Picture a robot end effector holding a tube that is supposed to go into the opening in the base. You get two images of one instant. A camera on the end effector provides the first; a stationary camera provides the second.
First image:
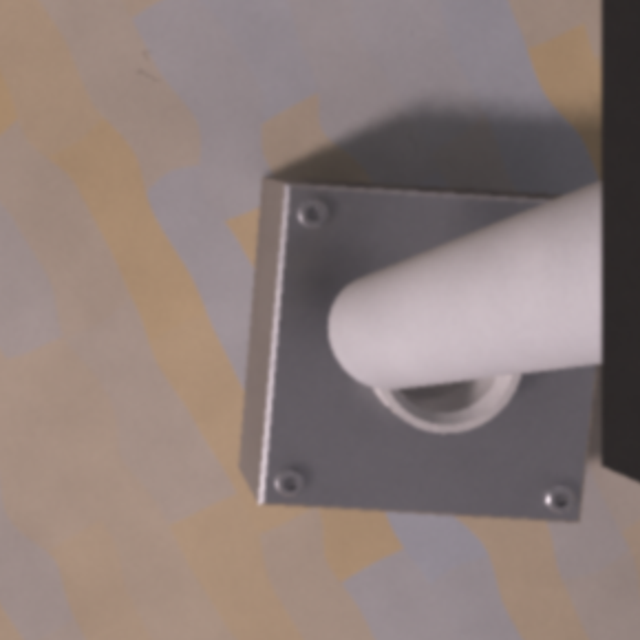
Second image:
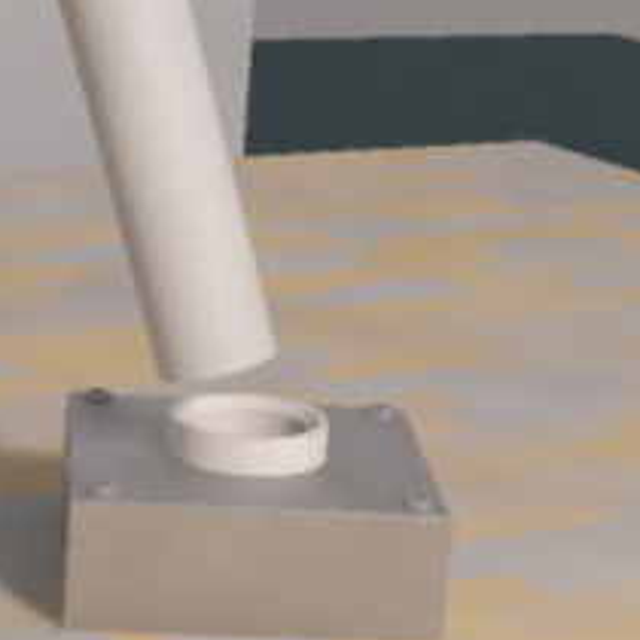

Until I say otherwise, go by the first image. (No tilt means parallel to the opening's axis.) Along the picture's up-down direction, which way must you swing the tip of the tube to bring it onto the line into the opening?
Upward

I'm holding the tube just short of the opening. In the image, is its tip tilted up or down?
Down

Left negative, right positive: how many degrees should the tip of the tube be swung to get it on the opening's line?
5°

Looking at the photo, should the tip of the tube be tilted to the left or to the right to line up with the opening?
To the right.

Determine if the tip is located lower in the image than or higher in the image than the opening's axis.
Higher

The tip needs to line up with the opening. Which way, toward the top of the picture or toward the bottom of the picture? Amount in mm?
8.8 mm down
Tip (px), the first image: (384, 331)
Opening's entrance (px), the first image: (448, 360)
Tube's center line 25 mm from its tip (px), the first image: (447, 314)
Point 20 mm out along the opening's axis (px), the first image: (491, 387)
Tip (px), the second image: (218, 363)
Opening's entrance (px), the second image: (249, 415)
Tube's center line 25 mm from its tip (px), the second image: (181, 223)
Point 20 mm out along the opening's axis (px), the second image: (257, 308)
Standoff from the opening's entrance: 14.3 mm
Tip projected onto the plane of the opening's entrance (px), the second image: (212, 442)
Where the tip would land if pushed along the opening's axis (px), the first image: (361, 316)
